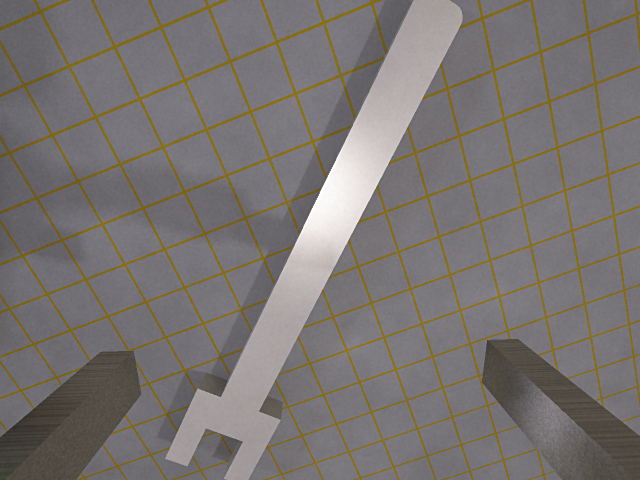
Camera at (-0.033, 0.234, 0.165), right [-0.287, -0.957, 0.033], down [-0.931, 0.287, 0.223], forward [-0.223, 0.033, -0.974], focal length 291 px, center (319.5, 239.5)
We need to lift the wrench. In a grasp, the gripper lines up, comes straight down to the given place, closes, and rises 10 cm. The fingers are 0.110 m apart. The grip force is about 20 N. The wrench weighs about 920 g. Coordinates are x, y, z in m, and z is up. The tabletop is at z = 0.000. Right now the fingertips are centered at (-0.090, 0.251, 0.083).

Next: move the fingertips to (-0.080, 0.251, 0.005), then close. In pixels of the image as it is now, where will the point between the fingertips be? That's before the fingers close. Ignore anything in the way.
(306, 262)

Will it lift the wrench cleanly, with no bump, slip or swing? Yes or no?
No

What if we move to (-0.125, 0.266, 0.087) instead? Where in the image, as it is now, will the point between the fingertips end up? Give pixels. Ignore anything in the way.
(300, 471)

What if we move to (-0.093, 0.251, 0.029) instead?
(314, 300)

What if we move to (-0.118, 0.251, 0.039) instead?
(329, 355)

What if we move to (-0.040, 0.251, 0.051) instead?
(275, 204)

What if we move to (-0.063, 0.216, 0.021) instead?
(361, 222)

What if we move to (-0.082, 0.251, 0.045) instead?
(307, 294)

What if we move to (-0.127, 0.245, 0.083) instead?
(361, 448)
